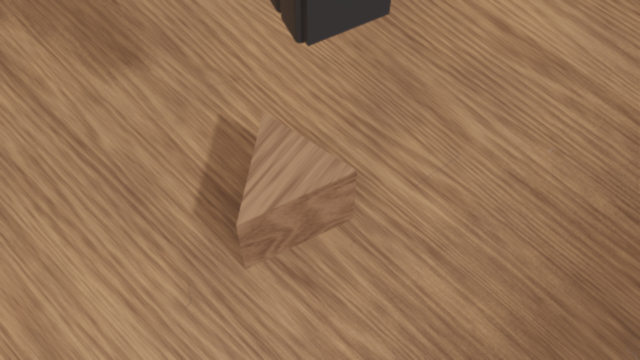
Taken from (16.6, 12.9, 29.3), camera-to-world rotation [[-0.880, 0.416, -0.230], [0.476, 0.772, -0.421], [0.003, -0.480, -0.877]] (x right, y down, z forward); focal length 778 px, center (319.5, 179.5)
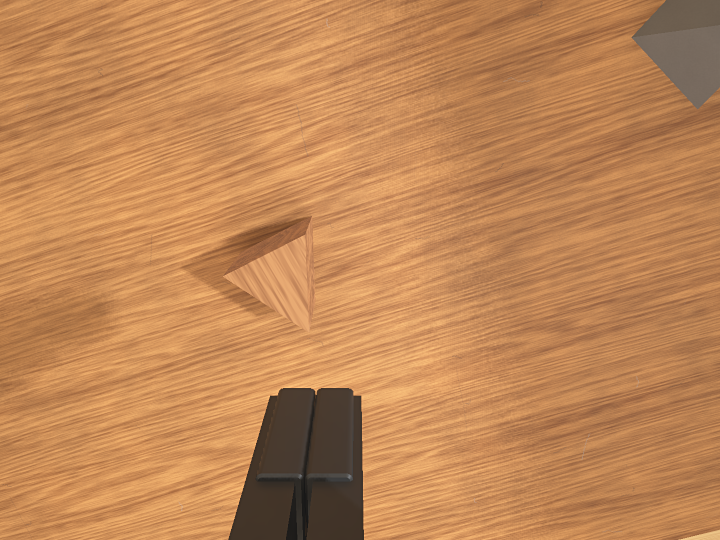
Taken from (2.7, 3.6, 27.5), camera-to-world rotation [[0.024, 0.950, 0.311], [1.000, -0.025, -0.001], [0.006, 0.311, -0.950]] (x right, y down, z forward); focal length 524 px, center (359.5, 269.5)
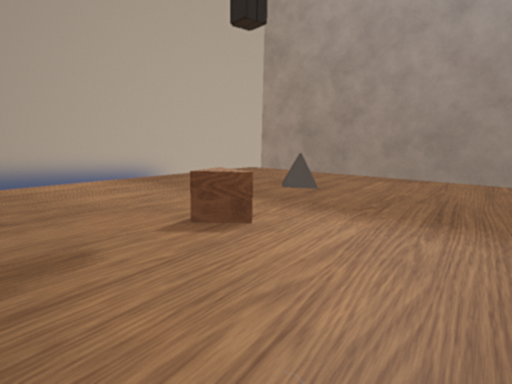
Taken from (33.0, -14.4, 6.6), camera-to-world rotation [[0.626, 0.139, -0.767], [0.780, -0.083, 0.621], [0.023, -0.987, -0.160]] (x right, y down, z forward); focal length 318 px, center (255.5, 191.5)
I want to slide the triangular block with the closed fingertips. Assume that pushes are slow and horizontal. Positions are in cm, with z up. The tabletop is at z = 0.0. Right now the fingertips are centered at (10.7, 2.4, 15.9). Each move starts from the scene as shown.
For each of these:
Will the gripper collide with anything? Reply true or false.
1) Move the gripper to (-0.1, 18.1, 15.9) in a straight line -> false
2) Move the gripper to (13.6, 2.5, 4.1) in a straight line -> false
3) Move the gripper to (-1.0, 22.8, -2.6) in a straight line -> true
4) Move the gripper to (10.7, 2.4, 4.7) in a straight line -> false
